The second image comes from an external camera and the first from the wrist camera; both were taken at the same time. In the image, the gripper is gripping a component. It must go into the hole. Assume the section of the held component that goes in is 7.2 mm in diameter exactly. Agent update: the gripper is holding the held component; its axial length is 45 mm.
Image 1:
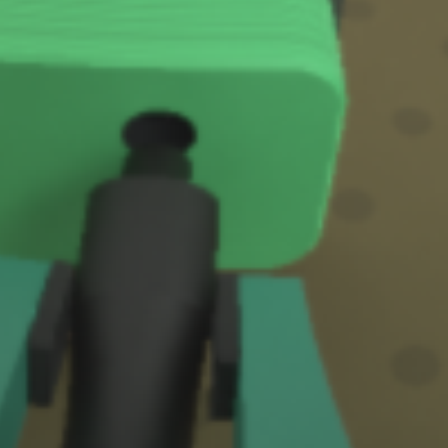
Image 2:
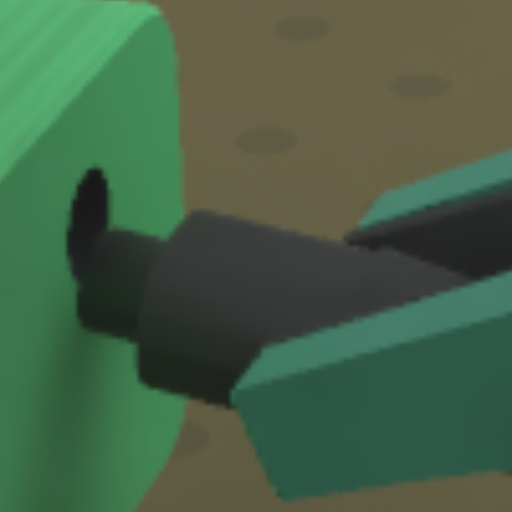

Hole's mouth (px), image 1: [159, 135]
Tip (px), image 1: [157, 161]
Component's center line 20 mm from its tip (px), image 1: [140, 328]
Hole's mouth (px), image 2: [88, 225]
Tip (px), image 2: [97, 277]
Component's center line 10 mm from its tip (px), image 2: [234, 312]
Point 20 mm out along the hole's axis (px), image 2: [372, 260]
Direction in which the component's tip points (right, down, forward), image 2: [-0.93, -0.17, 0.33]
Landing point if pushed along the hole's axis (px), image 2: [91, 276]
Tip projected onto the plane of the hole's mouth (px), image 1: [157, 158]
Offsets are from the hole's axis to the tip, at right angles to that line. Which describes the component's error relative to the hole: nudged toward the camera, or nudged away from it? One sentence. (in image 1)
It's nudged away from the camera.
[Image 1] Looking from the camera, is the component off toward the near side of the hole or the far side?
Far side
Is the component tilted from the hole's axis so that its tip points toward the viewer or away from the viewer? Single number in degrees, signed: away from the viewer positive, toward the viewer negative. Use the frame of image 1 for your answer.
-5.5
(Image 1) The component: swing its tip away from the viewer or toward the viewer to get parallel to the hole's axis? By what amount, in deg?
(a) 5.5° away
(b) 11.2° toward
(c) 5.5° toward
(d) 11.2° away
a
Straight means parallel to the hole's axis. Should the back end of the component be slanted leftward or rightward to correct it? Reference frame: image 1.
It should be slanted rightward.
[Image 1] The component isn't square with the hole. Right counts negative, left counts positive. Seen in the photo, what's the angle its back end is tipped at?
3.0°
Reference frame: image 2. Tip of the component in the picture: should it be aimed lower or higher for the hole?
lower
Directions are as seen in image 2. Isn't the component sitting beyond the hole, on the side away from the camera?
Yes
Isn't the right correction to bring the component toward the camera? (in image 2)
Yes
